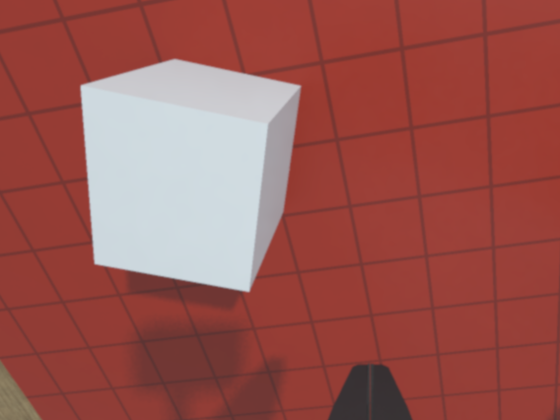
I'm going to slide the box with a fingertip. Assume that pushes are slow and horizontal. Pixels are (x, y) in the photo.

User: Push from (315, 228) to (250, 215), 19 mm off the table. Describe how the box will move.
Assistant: It slides, and turns clockwise by about 30° (seen from above).
